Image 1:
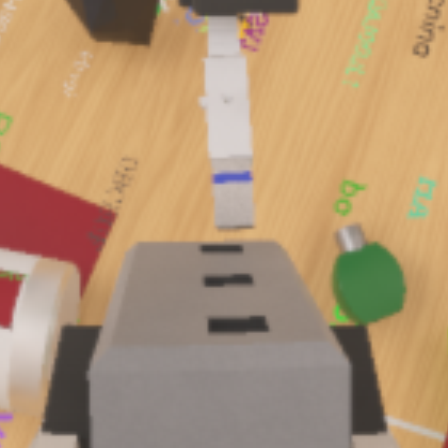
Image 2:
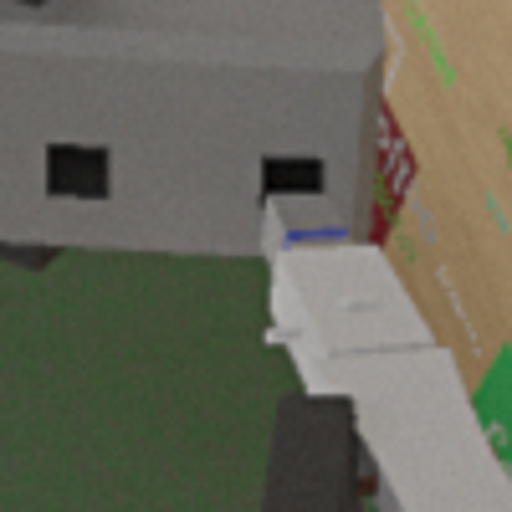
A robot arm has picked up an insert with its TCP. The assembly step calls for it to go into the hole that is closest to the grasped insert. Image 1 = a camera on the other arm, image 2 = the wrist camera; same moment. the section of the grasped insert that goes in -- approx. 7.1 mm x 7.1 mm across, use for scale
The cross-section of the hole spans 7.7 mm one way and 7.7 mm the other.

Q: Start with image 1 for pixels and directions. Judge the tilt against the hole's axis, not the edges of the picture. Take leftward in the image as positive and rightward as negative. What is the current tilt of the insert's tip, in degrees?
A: -2°

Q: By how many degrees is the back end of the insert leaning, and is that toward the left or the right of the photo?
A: 2°, toward the left.

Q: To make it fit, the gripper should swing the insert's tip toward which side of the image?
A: Left

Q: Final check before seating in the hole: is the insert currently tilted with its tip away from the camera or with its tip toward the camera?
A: It is tilted with its tip 15° toward the camera.

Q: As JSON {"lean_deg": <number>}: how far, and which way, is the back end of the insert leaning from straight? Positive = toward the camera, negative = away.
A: {"lean_deg": -15}

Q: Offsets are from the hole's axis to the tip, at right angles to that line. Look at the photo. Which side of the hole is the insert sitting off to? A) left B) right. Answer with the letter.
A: B
